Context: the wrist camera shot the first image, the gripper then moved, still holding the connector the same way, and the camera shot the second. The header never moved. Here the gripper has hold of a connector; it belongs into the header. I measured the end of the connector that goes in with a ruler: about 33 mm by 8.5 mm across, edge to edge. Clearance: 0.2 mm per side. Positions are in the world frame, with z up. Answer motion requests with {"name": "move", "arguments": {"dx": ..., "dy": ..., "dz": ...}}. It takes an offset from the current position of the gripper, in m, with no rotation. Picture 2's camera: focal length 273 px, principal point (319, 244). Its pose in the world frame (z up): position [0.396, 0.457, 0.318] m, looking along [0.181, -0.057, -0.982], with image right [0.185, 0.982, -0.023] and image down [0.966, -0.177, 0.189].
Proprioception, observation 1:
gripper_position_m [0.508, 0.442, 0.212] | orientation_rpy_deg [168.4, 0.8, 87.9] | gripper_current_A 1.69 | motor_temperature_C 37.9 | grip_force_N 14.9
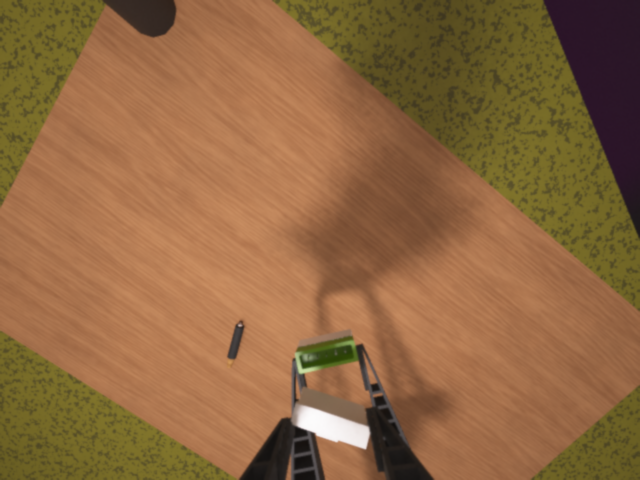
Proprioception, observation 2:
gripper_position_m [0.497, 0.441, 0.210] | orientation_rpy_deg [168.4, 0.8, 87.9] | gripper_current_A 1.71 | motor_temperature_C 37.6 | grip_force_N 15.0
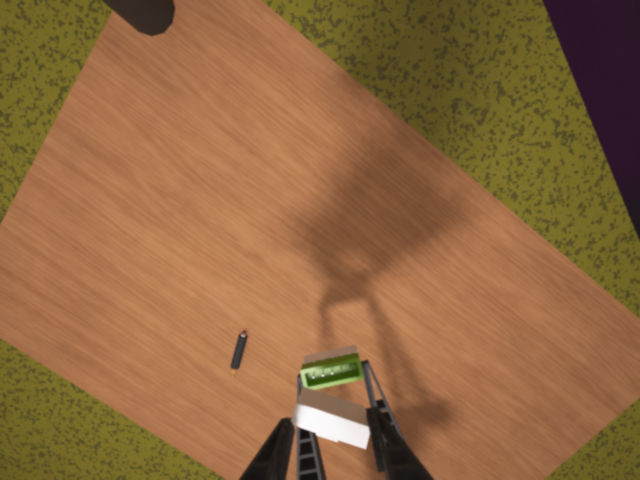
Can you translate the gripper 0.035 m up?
{"name": "move", "arguments": {"dx": 0.000, "dy": 0.000, "dz": 0.035}}
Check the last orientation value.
[168.4, 0.8, 87.9]
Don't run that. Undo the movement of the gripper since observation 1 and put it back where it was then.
{"name": "move", "arguments": {"dx": 0.011, "dy": 0.001, "dz": 0.002}}
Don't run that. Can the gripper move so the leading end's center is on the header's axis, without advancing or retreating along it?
{"name": "move", "arguments": {"dx": -0.002, "dy": 0.001, "dz": -0.001}}
